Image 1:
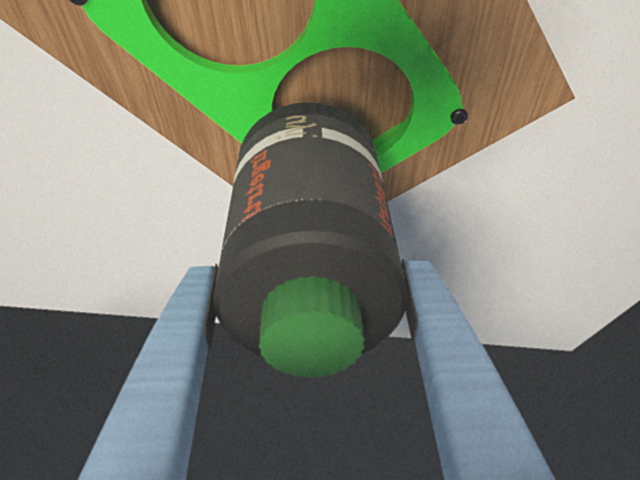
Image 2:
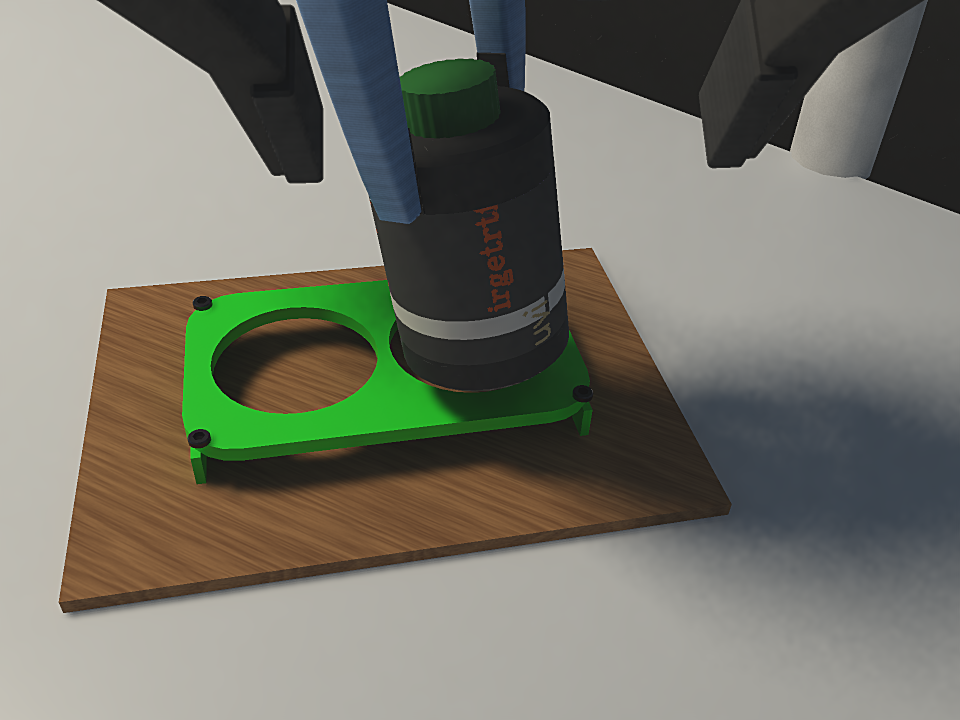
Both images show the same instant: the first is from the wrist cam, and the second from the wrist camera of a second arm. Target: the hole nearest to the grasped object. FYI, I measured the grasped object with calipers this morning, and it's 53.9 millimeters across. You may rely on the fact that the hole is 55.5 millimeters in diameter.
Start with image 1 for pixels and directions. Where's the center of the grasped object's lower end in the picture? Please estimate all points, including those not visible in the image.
(307, 164)
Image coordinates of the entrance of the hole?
(342, 113)
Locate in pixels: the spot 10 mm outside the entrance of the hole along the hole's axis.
(344, 129)
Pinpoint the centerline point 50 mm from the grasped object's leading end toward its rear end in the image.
(309, 248)
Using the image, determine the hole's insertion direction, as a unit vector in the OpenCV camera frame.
[-0.04, -0.78, 0.63]
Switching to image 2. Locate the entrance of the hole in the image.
(468, 339)
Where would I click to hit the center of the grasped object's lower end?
(486, 343)
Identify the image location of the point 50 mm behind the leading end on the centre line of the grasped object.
(465, 204)
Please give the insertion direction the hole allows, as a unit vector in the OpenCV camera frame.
[-0.04, 0.76, 0.65]
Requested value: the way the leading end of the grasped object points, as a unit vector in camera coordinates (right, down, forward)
[0.13, 0.80, 0.58]
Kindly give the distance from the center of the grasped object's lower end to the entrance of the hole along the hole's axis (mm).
13.8 mm
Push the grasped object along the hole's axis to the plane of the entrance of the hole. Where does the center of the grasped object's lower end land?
(484, 375)
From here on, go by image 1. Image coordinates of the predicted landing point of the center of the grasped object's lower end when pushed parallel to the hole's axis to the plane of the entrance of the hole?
(306, 141)
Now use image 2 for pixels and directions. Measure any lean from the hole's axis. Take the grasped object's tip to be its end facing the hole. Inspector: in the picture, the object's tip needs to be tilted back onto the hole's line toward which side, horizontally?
Left
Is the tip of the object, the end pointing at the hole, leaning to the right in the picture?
Yes
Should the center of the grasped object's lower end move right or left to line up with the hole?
left
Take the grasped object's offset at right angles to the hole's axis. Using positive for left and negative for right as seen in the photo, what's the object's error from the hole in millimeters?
-6.2 mm
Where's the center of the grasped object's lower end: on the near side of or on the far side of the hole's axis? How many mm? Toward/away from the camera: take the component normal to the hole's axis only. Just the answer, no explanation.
near side, 18.8 mm
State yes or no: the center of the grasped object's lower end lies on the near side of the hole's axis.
yes
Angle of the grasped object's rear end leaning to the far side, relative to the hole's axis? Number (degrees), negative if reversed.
4.1
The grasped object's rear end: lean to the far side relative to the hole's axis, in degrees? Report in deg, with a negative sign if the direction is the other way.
4.1
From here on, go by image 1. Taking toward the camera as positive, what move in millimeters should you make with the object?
12.7 mm
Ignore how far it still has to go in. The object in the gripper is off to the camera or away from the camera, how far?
Away from the camera, 12.7 mm.
